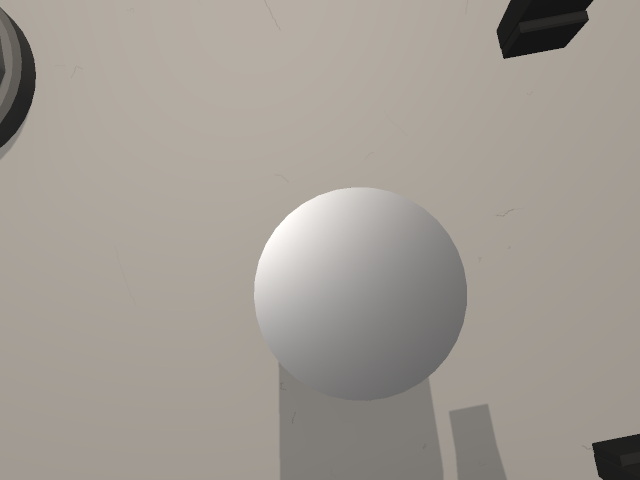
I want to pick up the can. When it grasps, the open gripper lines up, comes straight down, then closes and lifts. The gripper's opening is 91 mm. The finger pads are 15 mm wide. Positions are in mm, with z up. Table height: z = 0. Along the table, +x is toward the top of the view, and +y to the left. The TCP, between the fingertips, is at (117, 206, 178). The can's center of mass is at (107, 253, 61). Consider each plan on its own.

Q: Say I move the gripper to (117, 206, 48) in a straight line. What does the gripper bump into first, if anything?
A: Nothing

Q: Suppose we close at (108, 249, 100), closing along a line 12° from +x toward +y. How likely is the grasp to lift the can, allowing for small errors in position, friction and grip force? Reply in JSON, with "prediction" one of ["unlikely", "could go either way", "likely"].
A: {"prediction": "likely"}

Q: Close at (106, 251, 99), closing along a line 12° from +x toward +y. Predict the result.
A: It's held firmly, and lifts cleanly.

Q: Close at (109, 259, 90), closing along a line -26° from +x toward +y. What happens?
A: It's held firmly, and lifts cleanly.

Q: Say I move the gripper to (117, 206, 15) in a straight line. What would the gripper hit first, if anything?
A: The can

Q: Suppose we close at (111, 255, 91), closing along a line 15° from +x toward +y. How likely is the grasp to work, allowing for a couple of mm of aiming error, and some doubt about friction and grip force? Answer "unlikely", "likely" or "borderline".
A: likely
